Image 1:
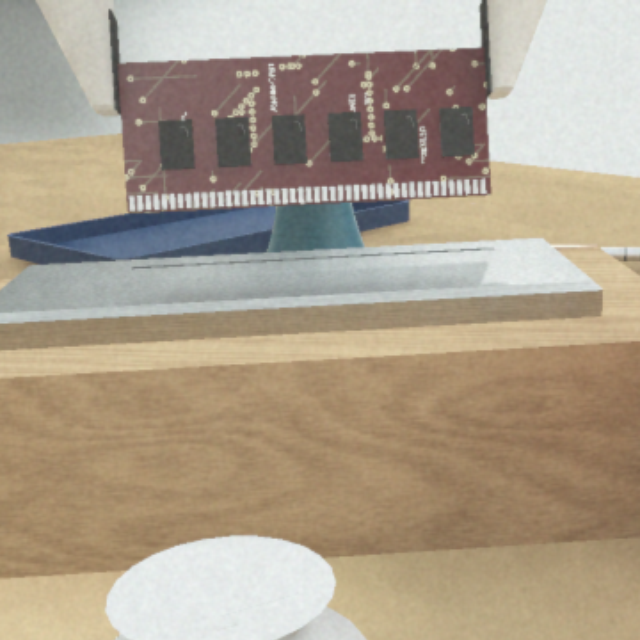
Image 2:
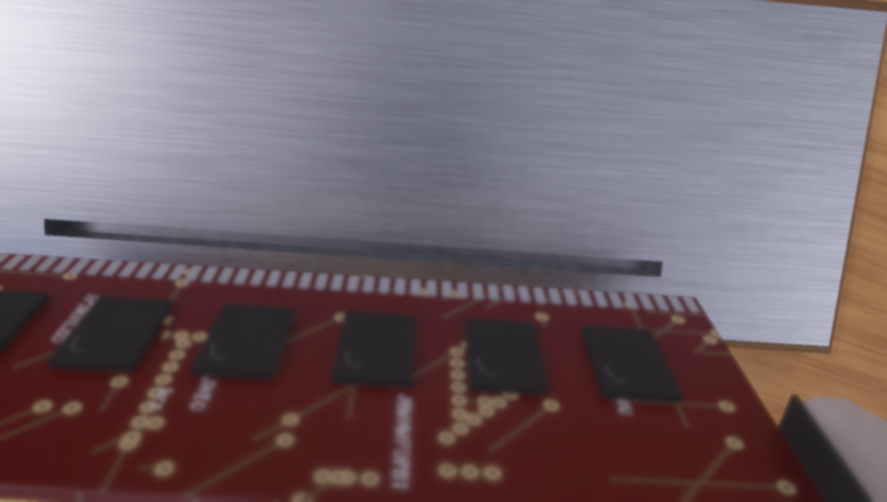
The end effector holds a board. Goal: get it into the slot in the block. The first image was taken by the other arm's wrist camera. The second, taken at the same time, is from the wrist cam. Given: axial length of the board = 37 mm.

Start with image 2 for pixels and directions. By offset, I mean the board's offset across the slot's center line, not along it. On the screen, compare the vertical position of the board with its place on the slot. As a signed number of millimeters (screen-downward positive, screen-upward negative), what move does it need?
-2 mm
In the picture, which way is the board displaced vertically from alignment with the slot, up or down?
Down
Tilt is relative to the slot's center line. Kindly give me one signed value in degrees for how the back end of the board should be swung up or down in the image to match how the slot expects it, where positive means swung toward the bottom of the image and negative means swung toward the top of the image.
-18.7°
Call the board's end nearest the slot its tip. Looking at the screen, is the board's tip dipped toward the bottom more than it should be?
No
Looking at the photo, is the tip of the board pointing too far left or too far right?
It's pointing too far right.
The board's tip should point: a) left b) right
a
